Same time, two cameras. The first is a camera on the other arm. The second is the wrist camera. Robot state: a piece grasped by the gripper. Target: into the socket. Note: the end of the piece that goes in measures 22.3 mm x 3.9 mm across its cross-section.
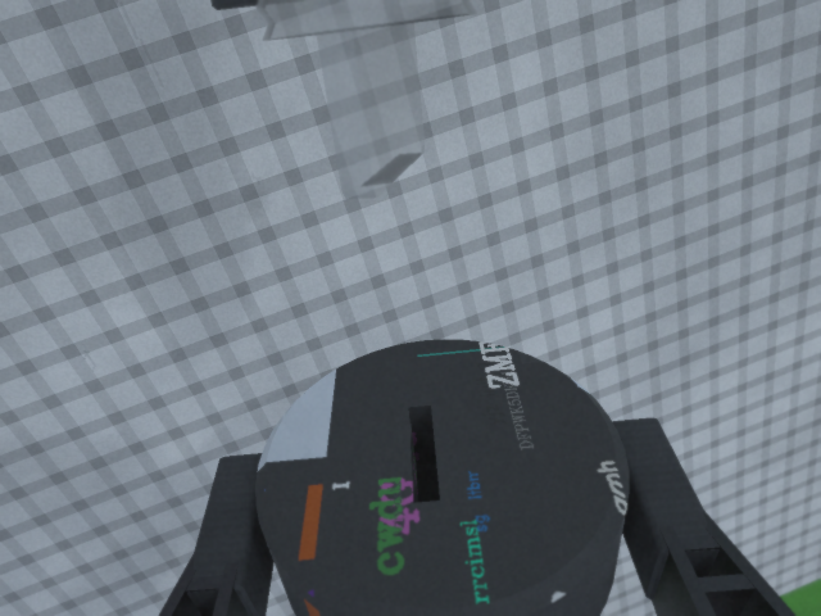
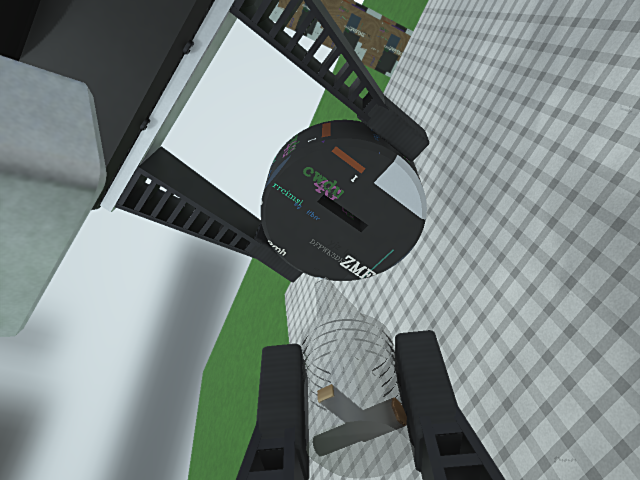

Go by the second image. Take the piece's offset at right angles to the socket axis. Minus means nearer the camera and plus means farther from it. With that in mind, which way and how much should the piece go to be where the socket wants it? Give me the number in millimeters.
+1.3 mm

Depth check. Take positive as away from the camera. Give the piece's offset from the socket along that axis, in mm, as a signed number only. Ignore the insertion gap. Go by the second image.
-1.3

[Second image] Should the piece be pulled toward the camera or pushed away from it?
pushed

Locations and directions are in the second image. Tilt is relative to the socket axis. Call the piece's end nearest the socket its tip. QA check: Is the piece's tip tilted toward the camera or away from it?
The tip is tilted 4° toward the camera.

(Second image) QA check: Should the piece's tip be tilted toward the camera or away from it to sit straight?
The tip should be tilted 4° away from the camera.

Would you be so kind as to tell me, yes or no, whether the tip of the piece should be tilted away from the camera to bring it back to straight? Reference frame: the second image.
Yes

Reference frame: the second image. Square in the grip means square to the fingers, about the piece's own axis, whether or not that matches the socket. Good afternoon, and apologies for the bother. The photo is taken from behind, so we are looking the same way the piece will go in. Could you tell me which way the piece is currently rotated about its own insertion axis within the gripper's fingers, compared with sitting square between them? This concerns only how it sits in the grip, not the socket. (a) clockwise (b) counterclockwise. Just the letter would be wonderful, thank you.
b

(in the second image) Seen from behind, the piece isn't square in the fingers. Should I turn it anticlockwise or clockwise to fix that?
clockwise

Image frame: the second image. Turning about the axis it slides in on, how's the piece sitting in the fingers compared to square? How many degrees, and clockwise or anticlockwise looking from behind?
28 degrees anticlockwise

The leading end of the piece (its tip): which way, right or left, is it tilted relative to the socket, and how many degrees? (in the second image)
Left, 5°

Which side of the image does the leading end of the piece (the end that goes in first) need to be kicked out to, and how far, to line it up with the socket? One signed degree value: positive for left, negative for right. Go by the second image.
-5°

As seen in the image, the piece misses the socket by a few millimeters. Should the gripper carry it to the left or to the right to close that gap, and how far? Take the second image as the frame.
To the right, 1.5 mm

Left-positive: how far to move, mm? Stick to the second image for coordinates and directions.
-1.5 mm

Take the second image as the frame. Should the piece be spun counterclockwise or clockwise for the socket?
Counterclockwise

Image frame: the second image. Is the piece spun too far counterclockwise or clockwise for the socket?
Clockwise

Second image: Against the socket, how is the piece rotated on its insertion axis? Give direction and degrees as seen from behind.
Clockwise 17°
